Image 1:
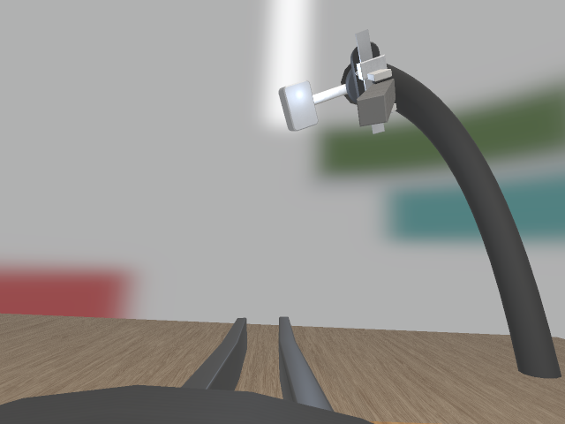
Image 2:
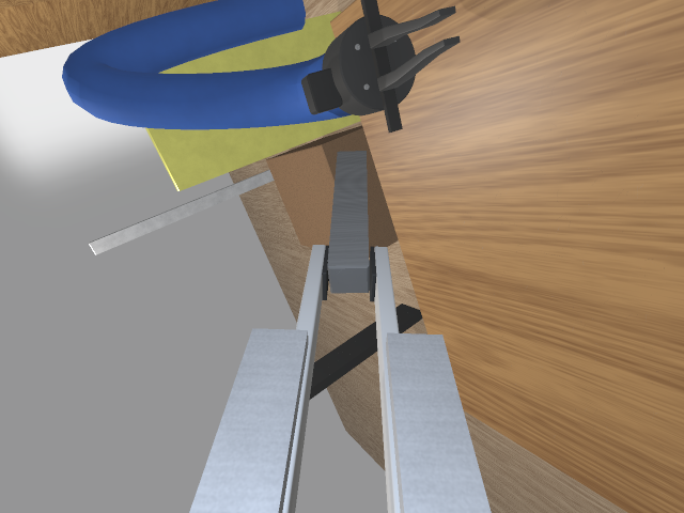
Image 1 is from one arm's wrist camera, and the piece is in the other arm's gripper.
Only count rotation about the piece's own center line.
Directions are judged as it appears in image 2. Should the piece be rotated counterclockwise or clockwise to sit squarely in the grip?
Clockwise
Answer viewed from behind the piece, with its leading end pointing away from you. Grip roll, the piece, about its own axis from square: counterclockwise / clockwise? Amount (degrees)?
Counterclockwise, 4°
